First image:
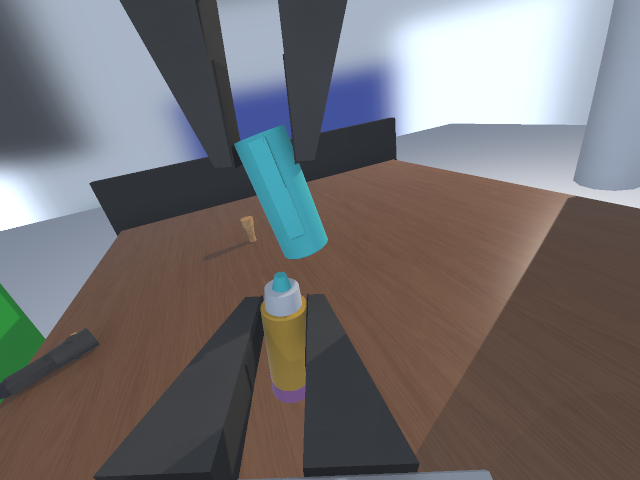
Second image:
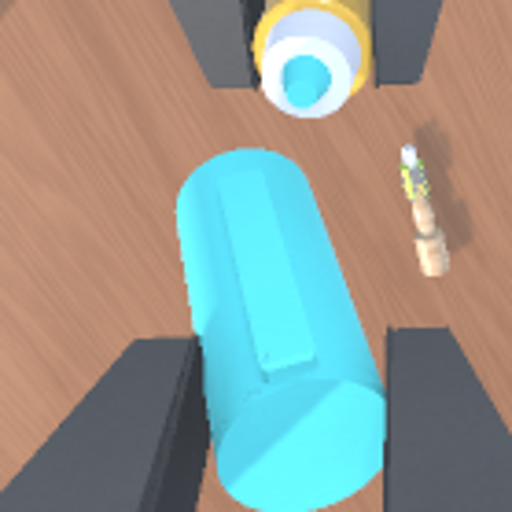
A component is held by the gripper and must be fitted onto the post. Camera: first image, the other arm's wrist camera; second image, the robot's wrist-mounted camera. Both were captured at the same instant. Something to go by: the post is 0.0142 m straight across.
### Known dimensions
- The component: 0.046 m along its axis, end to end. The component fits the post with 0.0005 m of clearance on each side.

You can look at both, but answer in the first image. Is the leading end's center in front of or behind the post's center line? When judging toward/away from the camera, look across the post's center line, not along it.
Behind
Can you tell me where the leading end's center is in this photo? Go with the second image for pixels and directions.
[244, 205]
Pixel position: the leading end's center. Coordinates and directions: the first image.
[306, 247]
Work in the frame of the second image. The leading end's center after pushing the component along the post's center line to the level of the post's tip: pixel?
[248, 194]
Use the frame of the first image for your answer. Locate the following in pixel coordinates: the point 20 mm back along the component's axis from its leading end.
[287, 202]
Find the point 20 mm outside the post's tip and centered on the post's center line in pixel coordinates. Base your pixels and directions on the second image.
[280, 171]
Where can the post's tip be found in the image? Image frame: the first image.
[280, 274]
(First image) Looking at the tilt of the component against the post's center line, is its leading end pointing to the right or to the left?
Right
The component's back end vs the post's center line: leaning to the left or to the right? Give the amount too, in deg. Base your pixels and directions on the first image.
17° left
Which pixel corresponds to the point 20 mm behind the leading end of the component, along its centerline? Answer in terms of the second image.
[267, 293]
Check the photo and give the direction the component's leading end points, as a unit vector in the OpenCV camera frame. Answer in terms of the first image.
[0.34, 0.87, 0.37]
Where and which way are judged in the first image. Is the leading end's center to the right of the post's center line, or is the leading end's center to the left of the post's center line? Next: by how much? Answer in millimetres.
10.8 mm right
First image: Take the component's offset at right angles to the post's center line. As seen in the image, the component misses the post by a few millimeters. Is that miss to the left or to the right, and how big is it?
To the right, 10.8 mm
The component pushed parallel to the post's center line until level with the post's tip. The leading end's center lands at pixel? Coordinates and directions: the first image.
[306, 253]
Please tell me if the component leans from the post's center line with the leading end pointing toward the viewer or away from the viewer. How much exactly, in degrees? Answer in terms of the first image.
5° toward
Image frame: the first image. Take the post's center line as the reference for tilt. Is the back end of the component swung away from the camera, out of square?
Yes
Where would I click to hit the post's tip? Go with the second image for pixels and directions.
[301, 95]
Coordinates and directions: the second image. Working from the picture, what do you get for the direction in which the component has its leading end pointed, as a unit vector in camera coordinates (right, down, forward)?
[-0.29, -0.49, 0.82]
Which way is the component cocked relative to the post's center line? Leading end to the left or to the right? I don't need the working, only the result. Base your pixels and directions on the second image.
Left
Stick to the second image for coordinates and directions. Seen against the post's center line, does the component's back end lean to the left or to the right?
Right
